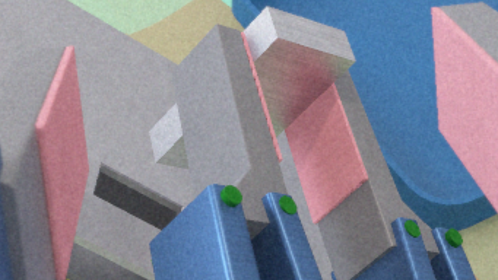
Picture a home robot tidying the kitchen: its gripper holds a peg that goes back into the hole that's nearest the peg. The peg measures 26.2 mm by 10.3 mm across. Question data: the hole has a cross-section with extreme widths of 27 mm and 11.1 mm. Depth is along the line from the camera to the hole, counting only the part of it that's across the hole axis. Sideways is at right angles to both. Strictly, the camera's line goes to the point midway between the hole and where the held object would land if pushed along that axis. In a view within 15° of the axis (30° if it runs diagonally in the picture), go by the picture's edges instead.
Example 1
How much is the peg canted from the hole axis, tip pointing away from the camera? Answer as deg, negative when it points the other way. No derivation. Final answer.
-1
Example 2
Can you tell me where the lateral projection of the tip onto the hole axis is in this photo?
[178, 163]
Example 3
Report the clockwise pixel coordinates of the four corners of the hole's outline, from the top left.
[102, 164], [182, 207], [177, 237], [94, 194]
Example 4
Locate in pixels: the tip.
[192, 155]
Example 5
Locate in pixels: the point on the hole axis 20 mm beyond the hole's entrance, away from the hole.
[179, 161]
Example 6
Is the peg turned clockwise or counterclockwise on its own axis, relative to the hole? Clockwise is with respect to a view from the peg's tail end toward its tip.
Counterclockwise
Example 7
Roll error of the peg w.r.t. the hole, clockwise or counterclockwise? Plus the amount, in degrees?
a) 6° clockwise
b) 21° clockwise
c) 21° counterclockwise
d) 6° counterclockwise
c
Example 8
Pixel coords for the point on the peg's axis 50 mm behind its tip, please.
[302, 44]
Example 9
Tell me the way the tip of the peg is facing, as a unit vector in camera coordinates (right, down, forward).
[-0.60, 0.65, 0.47]
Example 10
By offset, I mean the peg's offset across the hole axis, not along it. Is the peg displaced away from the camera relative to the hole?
Yes
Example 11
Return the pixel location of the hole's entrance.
[139, 200]
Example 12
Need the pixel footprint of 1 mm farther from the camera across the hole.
2.5
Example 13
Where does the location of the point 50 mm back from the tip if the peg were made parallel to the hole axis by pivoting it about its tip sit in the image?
[303, 46]
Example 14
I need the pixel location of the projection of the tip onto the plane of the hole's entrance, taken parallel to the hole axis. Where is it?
[153, 192]
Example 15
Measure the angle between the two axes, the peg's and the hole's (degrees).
1°
